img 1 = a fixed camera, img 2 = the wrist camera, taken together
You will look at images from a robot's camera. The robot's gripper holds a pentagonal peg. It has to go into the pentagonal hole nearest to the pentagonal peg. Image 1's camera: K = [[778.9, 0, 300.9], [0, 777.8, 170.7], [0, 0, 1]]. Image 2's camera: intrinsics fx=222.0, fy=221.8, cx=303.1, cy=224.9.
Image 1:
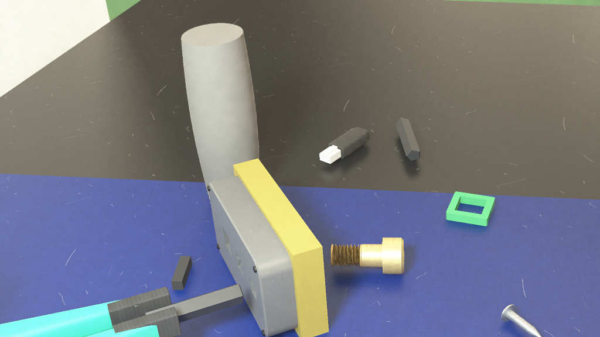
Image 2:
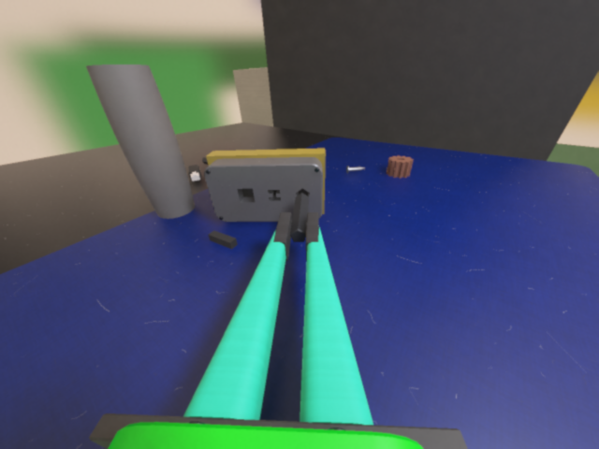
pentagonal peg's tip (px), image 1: [241, 292]
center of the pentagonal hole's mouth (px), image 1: [253, 288]
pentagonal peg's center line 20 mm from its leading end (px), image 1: [209, 301]
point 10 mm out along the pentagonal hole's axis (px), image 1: [237, 293]
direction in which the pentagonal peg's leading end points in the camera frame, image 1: [0.93, -0.25, 0.28]
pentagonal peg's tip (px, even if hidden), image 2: [302, 198]
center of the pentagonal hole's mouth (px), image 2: [302, 195]
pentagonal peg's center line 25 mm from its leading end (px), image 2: [300, 212]
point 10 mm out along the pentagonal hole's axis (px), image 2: [302, 199]
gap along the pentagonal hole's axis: 8 mm
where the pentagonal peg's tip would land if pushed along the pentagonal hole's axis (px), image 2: [302, 195]
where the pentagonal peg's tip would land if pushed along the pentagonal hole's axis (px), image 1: [253, 288]
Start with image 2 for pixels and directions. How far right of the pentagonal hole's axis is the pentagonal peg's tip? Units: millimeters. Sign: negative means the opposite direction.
0
